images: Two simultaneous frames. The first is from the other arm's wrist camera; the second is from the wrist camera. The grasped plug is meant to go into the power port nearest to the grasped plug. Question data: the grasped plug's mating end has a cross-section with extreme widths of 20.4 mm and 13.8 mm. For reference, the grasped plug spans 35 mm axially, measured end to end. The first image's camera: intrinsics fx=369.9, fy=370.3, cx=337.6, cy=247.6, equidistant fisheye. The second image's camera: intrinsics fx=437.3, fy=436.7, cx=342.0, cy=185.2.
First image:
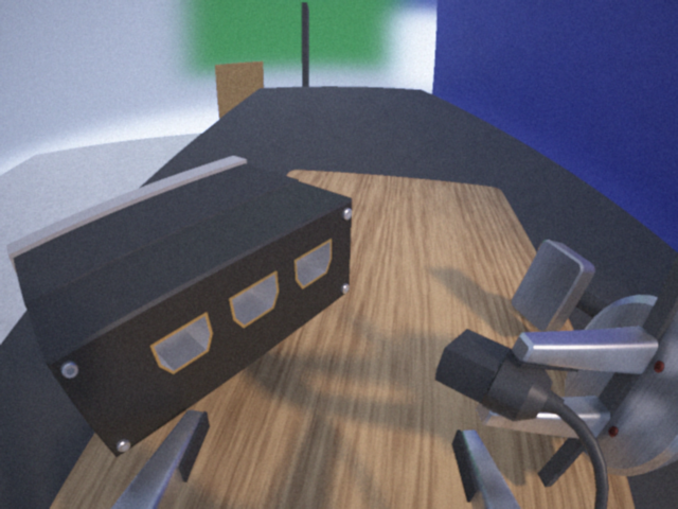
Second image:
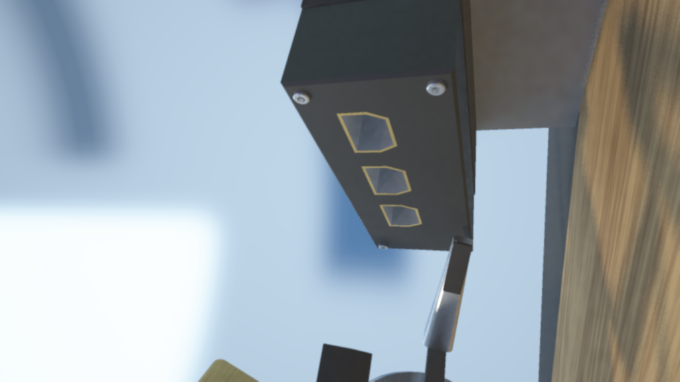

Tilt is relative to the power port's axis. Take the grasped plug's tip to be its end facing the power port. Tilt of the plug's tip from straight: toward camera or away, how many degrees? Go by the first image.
Away, 2°
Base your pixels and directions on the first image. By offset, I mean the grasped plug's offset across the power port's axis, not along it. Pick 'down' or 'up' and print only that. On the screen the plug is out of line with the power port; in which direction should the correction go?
up
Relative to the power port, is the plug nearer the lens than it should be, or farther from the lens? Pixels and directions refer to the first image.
Nearer
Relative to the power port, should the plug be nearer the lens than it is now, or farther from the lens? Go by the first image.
Farther
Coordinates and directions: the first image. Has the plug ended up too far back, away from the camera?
No
